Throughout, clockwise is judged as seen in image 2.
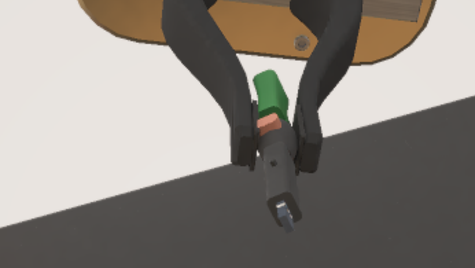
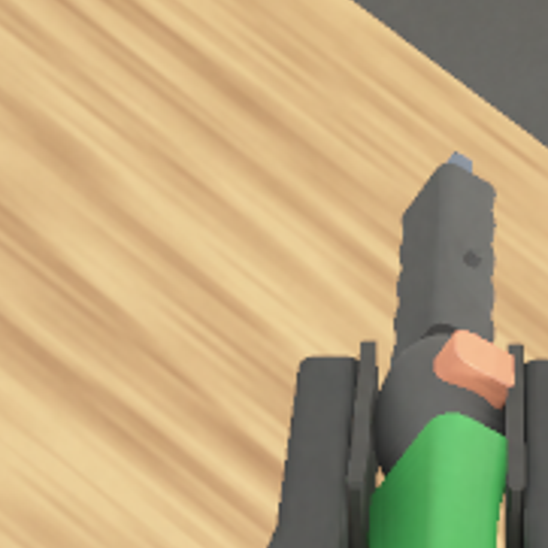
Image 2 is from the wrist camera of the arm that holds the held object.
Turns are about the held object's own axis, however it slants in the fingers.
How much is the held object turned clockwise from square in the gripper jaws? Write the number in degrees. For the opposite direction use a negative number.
32
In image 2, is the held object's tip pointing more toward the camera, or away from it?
Away
